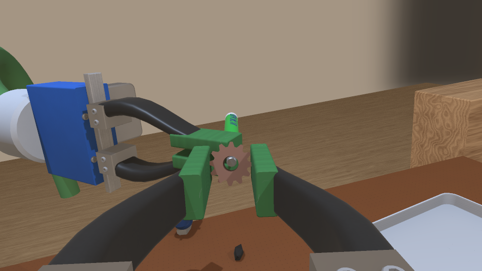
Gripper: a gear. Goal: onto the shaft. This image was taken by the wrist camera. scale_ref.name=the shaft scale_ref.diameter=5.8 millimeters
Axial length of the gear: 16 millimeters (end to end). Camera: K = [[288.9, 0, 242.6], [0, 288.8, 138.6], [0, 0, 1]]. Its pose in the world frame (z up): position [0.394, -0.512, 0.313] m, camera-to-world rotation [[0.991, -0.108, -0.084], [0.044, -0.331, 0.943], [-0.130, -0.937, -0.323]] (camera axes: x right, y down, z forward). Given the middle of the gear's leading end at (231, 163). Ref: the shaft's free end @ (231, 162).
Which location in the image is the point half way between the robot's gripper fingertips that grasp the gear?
(230, 162)
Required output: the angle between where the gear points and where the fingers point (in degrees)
17°
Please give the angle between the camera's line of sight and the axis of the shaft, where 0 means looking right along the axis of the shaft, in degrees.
23°
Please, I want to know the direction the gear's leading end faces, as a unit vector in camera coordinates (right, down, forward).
[-0.02, 0.07, 1.00]
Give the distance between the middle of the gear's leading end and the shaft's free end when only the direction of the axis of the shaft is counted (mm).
4.9 mm
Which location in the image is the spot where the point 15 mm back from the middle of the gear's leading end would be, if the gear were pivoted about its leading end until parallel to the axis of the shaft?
(231, 174)
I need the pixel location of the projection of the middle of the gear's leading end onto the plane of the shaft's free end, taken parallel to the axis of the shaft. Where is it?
(231, 159)
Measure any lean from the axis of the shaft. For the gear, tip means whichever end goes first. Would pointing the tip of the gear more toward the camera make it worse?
No
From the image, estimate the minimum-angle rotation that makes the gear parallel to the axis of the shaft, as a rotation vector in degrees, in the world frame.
[22, 2, -2]
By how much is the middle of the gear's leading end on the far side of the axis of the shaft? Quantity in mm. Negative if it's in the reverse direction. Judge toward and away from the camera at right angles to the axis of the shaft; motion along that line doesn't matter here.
-1.5
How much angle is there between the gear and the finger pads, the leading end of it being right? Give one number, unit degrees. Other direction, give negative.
0
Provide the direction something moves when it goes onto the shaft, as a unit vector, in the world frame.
[-0.09, 1.00, -0.01]
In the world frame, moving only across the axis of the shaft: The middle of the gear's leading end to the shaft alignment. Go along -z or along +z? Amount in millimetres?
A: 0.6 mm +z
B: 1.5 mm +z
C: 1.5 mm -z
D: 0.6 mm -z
C
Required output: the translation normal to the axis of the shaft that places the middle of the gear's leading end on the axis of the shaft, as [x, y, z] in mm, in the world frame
[-0.2, 0.0, -1.5]
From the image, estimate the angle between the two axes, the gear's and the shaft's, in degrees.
22°
